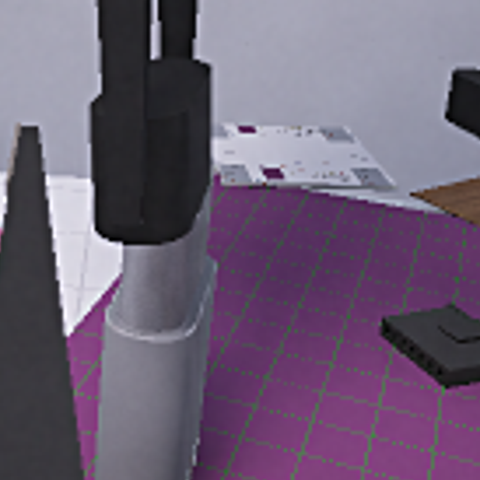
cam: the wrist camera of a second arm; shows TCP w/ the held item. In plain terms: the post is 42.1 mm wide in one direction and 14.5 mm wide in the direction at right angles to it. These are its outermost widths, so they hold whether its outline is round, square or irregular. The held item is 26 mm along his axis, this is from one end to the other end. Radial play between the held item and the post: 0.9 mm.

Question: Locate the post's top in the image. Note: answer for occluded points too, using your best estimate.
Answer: [171, 197]
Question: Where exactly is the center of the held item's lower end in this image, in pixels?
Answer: [156, 201]
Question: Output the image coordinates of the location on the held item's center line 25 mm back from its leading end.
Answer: [154, 88]
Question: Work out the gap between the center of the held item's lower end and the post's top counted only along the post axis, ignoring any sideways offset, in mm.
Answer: 2 mm
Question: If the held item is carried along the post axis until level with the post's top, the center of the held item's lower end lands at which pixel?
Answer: [155, 210]
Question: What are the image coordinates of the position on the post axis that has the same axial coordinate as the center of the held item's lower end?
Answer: [172, 188]
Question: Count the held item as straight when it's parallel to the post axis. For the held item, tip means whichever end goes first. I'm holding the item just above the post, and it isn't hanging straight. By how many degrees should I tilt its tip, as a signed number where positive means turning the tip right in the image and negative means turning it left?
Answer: -5.4°
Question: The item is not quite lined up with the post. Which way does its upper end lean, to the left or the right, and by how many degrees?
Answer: To the left, 5.4°
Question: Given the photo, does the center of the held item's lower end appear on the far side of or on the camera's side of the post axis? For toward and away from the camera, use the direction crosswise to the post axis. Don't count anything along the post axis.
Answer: Camera's side
